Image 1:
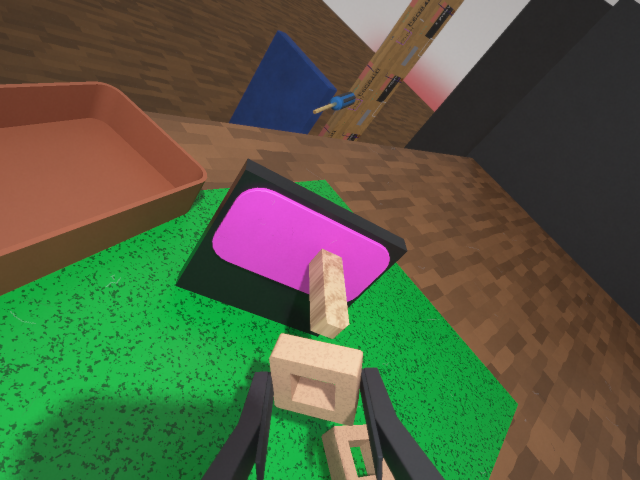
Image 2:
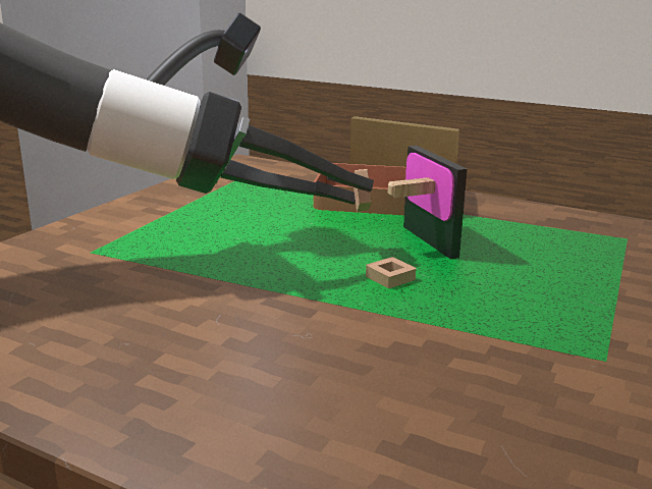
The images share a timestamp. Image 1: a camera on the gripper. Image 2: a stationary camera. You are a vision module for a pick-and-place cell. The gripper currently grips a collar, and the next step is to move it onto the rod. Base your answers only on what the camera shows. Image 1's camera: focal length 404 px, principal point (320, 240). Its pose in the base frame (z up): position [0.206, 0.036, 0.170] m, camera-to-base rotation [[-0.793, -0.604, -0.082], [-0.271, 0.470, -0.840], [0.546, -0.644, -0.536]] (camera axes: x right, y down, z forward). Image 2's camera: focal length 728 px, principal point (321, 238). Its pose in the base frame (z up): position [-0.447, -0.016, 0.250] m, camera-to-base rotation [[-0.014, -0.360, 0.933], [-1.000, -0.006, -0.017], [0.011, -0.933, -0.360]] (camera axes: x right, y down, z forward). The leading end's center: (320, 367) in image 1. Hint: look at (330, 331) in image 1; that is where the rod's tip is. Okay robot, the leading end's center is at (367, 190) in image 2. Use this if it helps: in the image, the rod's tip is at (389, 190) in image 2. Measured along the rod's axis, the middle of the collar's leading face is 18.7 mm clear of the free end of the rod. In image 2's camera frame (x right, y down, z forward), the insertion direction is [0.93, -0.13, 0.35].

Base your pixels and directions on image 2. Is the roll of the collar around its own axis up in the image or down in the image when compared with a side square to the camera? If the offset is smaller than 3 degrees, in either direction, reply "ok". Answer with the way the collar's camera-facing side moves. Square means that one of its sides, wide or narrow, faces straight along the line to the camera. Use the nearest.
up
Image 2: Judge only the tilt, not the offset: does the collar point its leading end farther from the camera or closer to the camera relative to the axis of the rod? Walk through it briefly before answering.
If it were straight, the collar would be seen about 65° from end-on
It's seen about 83° from end-on
Its rear end leans 83 - 65 = 18° farther from the camera, so its leading end points closer to the camera
Answer: closer
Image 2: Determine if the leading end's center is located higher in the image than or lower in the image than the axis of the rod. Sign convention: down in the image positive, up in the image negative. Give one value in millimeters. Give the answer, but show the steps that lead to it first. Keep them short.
Leading end at (367, 190), rod at (389, 190)
Gap along the axis ≈ 18.7 mm
Pushed straight on, it lands at (387, 187)
Its miss has a component of 2.5 px up in the image
Scale that way ≈ 1.13 px/mm
Offset = 2.5 / 1.13 = 2.2 mm
Answer: -2.2
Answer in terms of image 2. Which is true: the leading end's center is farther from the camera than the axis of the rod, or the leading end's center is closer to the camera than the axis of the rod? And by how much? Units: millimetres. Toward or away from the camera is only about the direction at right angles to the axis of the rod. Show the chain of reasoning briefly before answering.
Image 2: leading end at (367, 190), rod at (389, 190)
Image 1: leading end at (320, 367), rod at (330, 331)
Let g be the gap along the axis, d the offset away from image 2's camera, and s the offset downward in image 2
s ≈ -2.2 mm
In image 2 it looks 19.0 mm out along the axis: 0.89 g + 0.45 d = 19.0
In image 1 it looks -4.3 mm across the axis (right is positive): -0.96 d - 0.3 s = -4.3
Solving: g = 18.7 mm, d = 5.2 mm
Answer: farther, 5.2 mm
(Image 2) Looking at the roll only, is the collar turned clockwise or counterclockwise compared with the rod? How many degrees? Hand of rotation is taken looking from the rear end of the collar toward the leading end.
counterclockwise, 34 degrees
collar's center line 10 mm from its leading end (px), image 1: (313, 391)
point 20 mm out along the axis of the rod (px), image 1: (332, 375)
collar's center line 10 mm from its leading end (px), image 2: (356, 191)
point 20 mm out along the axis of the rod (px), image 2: (369, 192)
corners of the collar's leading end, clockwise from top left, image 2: (367, 168), (371, 202), (368, 210), (364, 178)
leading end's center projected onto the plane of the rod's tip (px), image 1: (318, 326)
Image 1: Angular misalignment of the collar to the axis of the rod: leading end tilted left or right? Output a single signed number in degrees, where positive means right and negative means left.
17
